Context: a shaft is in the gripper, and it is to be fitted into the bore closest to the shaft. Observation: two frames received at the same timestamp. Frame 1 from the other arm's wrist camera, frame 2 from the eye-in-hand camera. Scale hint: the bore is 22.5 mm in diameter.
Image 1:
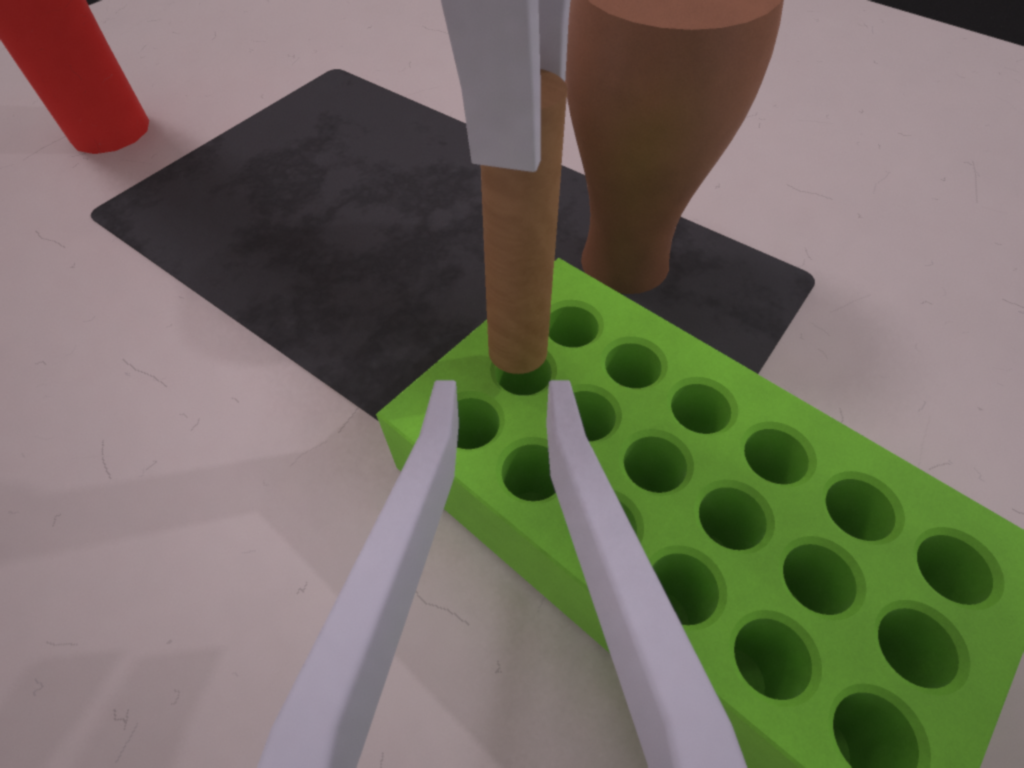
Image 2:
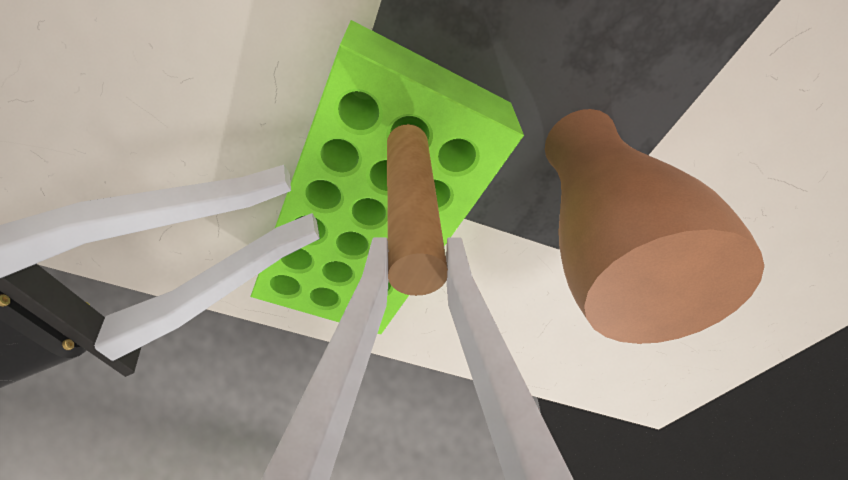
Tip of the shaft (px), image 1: (517, 350)
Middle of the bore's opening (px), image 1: (523, 369)
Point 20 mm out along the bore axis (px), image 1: (523, 337)
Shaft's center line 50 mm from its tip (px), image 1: (519, 245)
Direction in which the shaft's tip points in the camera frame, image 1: [0.00, 0.61, 0.79]
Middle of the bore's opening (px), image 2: (409, 136)
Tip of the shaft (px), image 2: (407, 143)
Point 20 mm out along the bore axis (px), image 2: (409, 153)
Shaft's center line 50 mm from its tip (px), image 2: (411, 197)
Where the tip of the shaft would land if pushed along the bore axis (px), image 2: (407, 132)
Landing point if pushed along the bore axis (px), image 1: (518, 370)

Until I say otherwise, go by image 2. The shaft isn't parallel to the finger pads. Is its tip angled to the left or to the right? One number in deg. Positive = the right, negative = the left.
-3

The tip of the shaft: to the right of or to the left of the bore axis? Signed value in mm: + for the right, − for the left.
-1.2

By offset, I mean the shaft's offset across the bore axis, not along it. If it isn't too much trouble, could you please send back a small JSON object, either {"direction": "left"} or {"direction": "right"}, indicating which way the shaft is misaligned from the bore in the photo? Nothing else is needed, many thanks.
{"direction": "left"}

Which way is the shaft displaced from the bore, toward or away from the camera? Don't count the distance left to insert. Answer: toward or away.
toward

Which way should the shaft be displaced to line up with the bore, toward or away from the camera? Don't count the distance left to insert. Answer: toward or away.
away

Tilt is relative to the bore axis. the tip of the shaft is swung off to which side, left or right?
left

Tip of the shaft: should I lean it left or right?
Right.

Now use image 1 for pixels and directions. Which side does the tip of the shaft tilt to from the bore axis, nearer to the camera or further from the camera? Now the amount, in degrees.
Nearer, 3°

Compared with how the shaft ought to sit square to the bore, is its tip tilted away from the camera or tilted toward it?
Toward it
